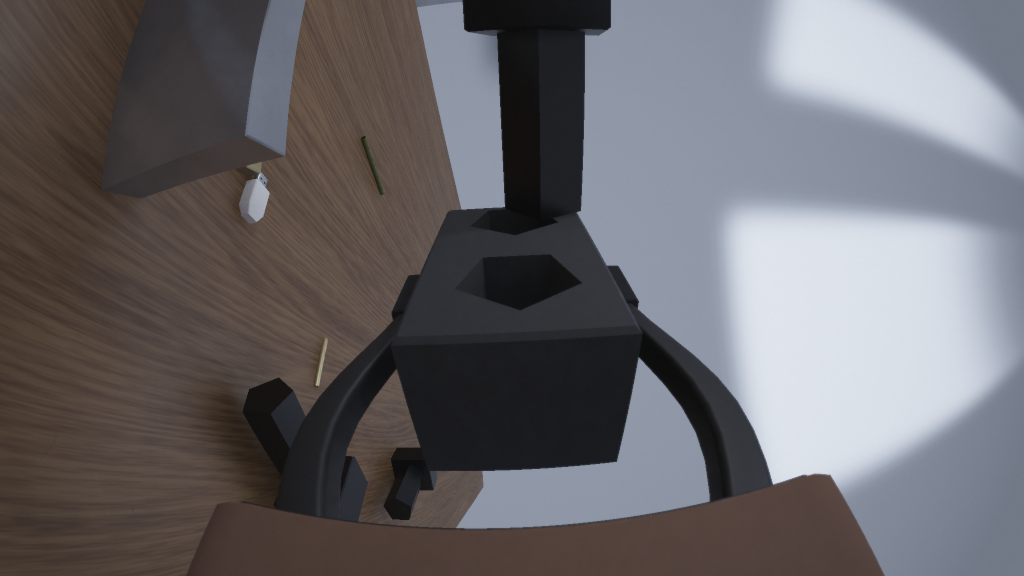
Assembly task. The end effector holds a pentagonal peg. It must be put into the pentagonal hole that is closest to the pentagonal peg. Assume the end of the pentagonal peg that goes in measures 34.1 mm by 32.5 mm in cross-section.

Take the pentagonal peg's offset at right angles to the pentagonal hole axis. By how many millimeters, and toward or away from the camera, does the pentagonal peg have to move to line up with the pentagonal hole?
12.5 mm toward the camera.
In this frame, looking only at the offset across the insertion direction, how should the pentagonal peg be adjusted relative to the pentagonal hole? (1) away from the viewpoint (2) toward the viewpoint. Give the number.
2
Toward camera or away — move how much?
12.5 mm toward the camera.
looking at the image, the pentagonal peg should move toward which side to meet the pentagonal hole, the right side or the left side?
the left side
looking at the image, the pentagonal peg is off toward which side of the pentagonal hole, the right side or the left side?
the right side
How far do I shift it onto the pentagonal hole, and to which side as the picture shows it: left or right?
13.4 mm to the left
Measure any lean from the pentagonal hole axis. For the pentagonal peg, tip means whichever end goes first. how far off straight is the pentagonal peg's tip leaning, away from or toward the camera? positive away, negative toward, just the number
+6°
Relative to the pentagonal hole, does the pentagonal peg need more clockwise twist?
No.
